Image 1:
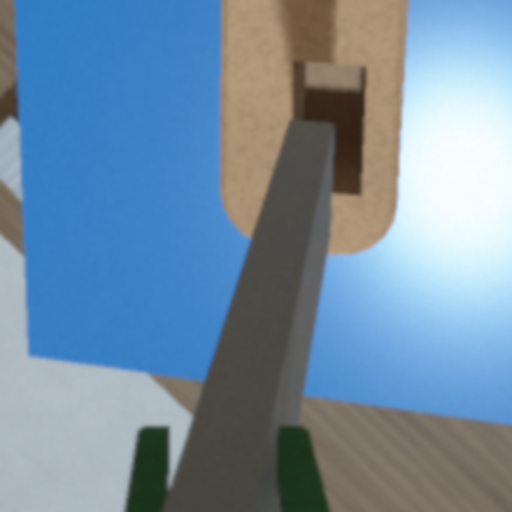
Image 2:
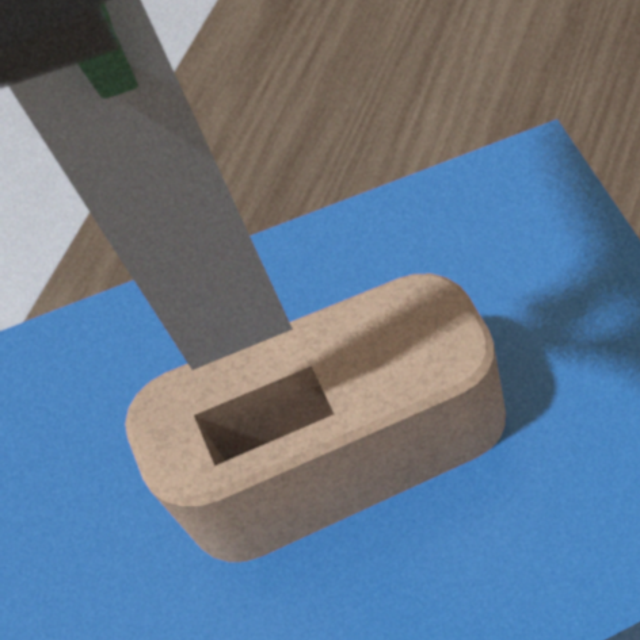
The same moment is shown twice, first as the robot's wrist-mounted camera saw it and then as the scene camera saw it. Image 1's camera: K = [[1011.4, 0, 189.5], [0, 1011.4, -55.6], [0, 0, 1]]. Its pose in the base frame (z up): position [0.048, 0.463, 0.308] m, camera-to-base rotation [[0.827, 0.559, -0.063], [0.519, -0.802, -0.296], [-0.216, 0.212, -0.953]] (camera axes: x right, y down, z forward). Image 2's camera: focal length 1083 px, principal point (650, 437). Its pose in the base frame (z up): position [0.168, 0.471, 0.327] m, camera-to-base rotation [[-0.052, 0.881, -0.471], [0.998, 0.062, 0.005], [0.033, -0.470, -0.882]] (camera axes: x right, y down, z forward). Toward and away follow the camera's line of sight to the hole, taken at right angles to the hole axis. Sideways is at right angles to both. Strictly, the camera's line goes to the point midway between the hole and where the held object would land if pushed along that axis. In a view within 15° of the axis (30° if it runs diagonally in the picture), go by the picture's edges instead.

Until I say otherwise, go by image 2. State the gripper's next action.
Move the gripped object 2.5 mm left. Then guide it straight in.
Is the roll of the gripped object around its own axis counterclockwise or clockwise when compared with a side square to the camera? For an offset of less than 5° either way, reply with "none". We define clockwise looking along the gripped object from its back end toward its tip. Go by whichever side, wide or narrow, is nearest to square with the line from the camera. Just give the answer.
none
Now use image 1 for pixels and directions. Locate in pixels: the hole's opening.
(327, 129)
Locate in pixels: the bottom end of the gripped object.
(311, 174)
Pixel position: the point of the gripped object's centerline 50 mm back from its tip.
(258, 396)
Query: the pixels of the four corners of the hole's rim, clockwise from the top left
(293, 60), (366, 66), (361, 196), (290, 189)
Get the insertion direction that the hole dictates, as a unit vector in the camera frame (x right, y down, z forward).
[0.22, -0.21, 0.95]
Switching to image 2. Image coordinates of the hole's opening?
(264, 414)
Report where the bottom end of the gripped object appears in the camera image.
(238, 338)
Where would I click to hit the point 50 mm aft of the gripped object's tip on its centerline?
(119, 121)
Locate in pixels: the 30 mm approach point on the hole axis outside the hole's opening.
(211, 324)
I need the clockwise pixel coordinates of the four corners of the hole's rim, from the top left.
(193, 415), (311, 365), (334, 414), (214, 466)
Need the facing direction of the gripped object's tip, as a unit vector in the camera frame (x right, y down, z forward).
[-0.03, 0.47, 0.88]
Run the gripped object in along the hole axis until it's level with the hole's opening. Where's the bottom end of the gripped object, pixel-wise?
(276, 407)
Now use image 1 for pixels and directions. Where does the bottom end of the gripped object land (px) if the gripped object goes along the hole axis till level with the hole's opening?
(325, 114)
